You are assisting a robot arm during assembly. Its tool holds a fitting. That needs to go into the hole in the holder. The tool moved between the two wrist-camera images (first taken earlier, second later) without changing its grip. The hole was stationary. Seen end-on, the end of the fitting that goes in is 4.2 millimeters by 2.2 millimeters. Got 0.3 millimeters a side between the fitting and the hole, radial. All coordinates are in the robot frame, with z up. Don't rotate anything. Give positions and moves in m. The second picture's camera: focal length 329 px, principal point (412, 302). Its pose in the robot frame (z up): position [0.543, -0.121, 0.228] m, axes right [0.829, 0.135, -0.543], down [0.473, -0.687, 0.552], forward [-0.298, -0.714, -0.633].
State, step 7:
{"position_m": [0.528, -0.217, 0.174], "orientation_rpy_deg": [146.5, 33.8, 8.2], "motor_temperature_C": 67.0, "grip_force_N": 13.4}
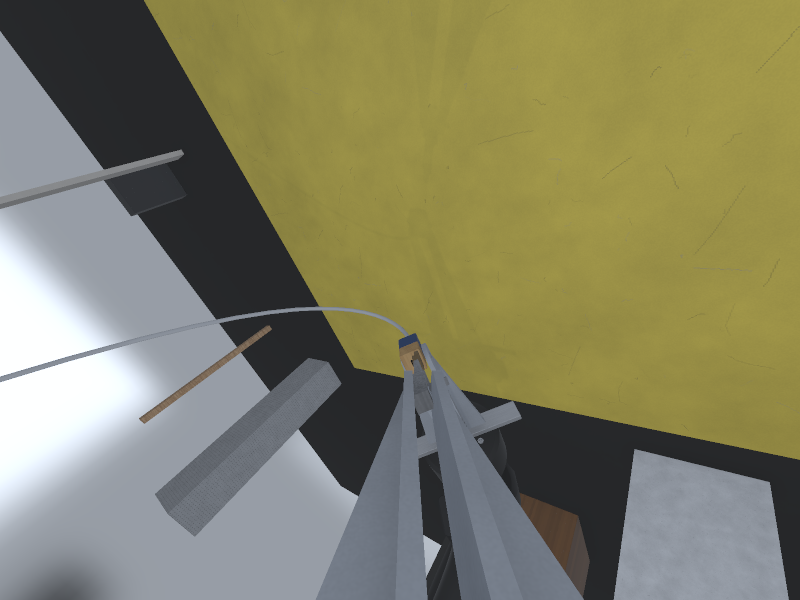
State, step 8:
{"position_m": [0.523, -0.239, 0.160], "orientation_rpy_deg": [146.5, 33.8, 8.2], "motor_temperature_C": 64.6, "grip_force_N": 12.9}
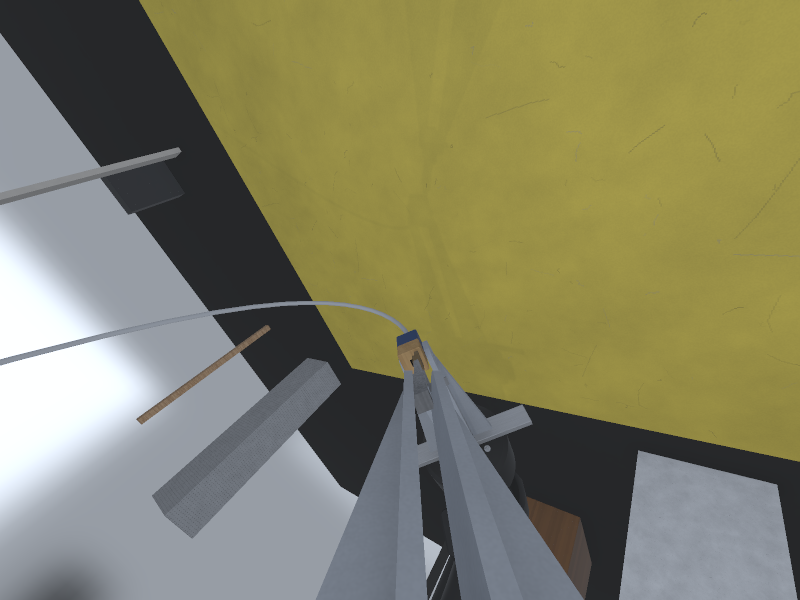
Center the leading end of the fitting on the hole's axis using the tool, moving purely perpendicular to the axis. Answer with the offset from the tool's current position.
[0.001, -0.006, 0.003]
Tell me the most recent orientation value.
[146.5, 33.8, 8.2]
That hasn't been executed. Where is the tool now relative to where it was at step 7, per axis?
[-0.005, -0.022, -0.014]
